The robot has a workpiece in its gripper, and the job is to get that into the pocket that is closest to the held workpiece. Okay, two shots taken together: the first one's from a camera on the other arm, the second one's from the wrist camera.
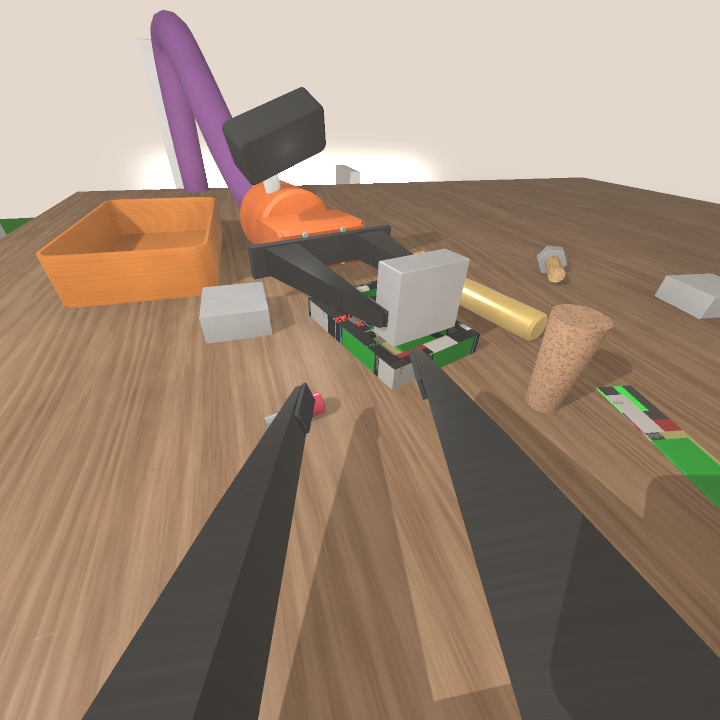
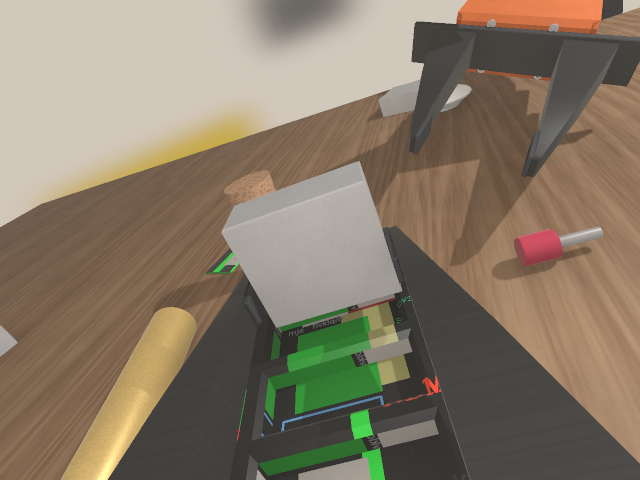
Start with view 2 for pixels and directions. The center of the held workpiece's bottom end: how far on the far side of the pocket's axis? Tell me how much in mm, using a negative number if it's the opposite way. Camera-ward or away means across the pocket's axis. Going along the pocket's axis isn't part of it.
3.5
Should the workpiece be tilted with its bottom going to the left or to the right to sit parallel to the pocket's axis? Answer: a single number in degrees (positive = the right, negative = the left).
-1
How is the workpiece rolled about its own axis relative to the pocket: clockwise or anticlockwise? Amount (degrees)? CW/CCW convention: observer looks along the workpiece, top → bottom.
2° clockwise
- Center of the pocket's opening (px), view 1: (414, 332)
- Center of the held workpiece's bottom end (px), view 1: (414, 329)
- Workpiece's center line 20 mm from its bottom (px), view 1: (419, 299)
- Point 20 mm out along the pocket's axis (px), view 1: (418, 304)
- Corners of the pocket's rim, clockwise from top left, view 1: (372, 335), (430, 315), (454, 329), (394, 352)
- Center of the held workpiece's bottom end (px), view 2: (337, 294)
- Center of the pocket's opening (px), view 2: (331, 317)
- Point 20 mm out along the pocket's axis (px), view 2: (313, 276)
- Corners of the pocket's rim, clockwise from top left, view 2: (273, 317), (389, 281), (401, 317), (268, 356)
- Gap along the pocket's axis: 6.3 mm
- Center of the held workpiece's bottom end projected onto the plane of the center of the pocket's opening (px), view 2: (342, 306)
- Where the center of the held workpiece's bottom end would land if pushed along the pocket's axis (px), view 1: (413, 337)
